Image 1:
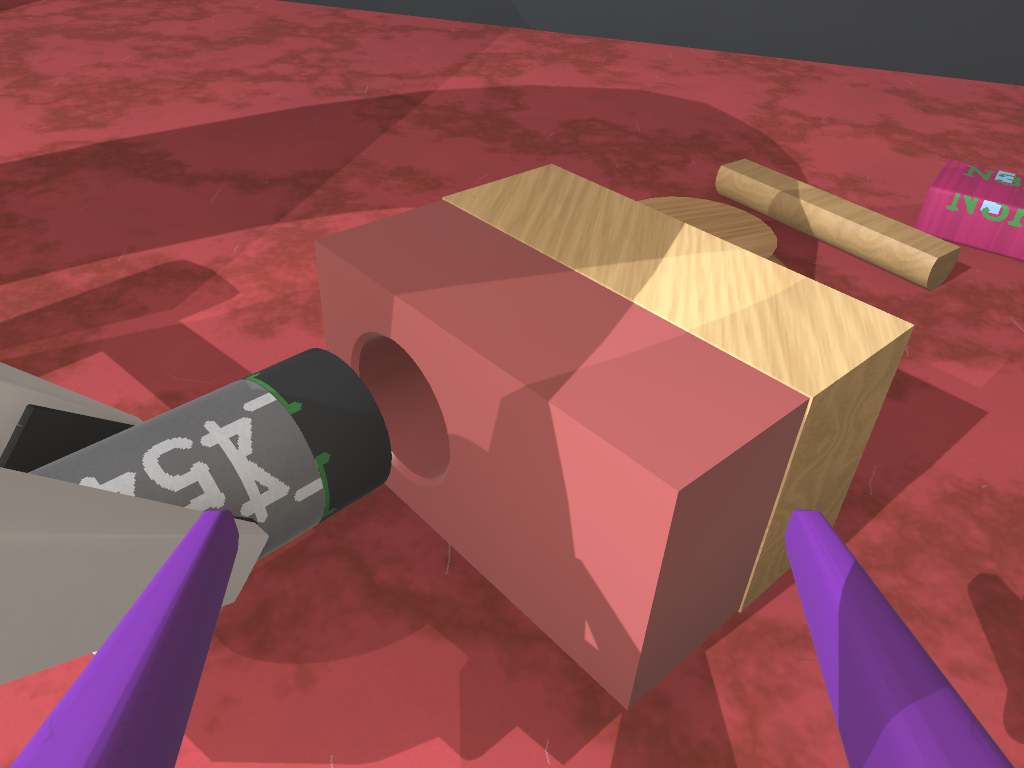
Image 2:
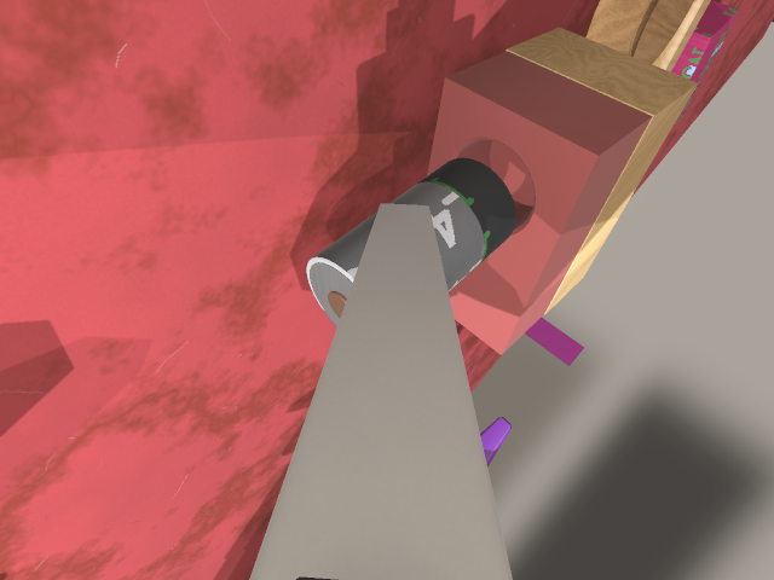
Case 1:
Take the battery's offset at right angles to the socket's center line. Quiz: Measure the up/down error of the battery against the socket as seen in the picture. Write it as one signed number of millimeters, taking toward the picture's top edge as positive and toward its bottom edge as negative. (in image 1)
+4 mm
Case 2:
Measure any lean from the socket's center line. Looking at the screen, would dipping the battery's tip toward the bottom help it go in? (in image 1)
Yes
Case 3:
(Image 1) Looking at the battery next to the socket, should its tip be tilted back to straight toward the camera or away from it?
Its tip should be tilted back toward the camera.
